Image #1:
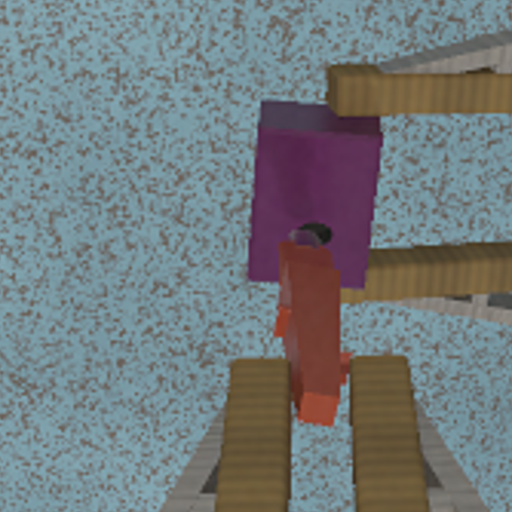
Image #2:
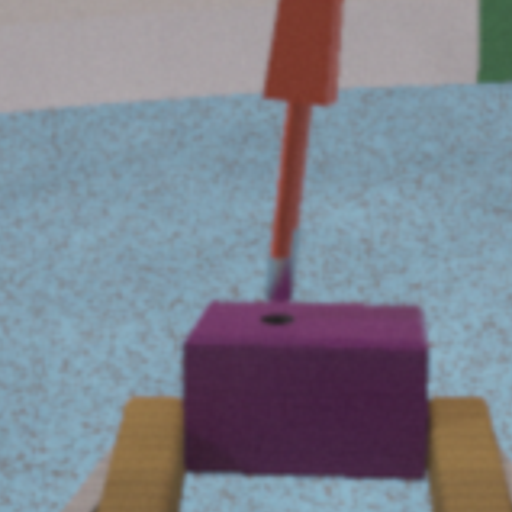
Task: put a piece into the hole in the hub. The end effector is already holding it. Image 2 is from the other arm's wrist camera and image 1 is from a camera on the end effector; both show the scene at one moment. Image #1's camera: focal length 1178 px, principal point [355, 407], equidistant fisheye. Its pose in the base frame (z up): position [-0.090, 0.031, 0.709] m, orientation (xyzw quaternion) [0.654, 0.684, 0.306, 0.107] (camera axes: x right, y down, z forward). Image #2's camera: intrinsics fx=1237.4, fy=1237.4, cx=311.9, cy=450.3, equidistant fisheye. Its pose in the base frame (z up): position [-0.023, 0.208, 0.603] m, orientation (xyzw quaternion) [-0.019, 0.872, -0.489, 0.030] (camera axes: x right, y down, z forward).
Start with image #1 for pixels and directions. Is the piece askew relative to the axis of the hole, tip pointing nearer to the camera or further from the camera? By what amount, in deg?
further, 6 degrees

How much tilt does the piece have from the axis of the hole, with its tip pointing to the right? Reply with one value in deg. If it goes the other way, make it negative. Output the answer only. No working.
-1

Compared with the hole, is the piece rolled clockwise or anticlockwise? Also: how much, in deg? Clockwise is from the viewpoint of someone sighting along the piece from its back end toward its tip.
clockwise, 7 degrees

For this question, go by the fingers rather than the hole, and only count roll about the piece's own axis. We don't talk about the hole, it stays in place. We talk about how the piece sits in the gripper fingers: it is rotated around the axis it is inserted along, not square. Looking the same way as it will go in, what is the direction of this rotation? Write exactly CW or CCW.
CW

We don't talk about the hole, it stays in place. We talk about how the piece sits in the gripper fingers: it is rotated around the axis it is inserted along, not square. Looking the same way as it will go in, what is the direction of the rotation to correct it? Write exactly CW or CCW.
CCW
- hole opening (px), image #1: [314, 234]
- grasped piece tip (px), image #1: [304, 238]
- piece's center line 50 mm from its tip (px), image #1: [314, 365]
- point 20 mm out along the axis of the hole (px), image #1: [316, 287]
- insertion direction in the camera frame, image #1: [-0.04, -0.53, 0.85]
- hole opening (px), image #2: [277, 319]
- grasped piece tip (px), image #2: [278, 297]
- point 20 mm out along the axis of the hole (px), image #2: [278, 147]
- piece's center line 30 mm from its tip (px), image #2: [307, 40]
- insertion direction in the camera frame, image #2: [-0.01, 0.95, 0.33]
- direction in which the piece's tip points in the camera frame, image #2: [-0.11, 0.93, 0.34]
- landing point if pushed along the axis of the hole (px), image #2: [278, 316]
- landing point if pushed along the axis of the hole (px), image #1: [304, 233]
